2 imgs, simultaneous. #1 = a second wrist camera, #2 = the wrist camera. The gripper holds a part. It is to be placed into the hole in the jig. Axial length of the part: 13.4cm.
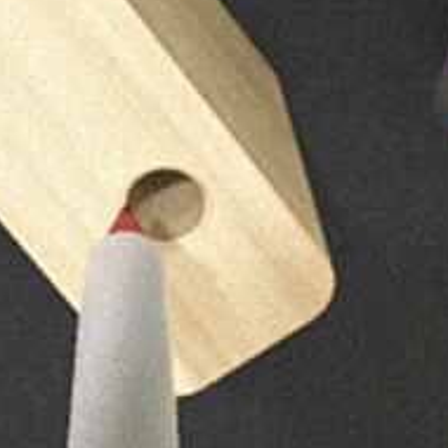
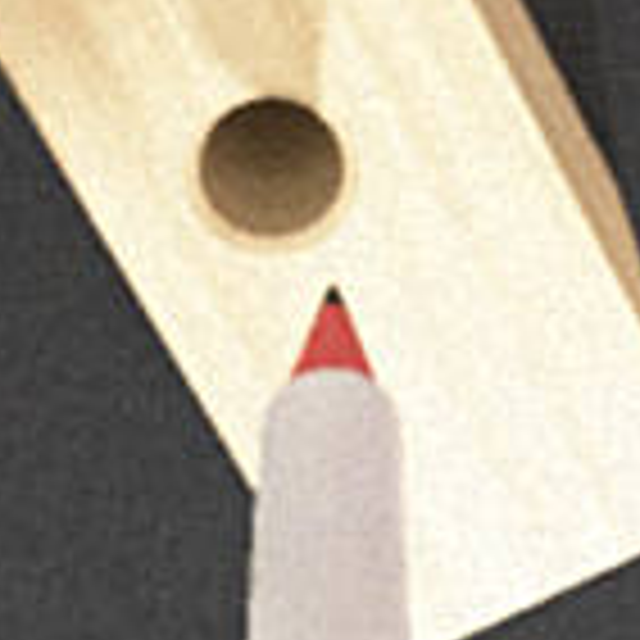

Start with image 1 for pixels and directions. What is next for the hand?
Tilt the part's tail end 8° farther from the camera, pivoting on its leading end. Move the part 6 mm right and 6 mm farther from the camera. Then guide it straight in.
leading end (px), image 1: (126, 208)
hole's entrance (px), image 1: (165, 209)
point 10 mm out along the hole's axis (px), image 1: (168, 244)
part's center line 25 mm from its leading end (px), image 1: (125, 282)
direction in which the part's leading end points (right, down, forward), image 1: [0.01, -0.14, 0.99]
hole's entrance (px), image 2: (271, 172)
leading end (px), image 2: (333, 289)
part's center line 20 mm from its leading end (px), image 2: (332, 419)
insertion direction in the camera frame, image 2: [0.00, -0.39, 0.92]
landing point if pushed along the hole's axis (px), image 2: (333, 248)
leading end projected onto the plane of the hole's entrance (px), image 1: (125, 174)
